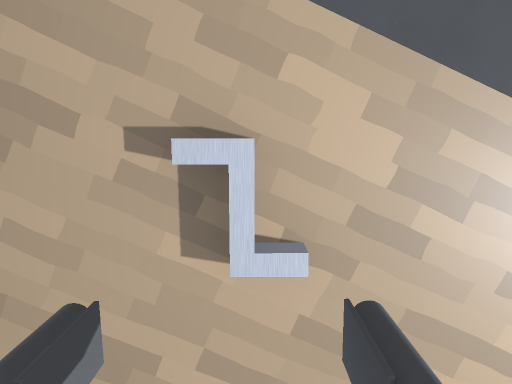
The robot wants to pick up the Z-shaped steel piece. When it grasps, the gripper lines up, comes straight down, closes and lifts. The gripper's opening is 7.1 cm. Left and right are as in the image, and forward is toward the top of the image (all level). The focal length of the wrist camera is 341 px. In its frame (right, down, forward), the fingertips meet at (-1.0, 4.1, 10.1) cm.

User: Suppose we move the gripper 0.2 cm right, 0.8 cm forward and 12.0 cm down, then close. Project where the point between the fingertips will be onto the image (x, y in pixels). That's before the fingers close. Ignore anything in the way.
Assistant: (242, 215)

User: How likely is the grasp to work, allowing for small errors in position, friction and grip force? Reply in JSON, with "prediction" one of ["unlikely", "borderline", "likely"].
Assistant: {"prediction": "likely"}
